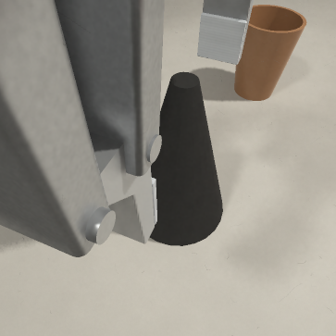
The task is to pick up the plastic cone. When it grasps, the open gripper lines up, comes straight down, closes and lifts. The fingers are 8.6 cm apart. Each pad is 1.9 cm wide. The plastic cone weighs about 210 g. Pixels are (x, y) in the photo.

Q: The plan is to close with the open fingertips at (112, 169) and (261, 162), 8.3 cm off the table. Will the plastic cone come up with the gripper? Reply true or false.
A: false
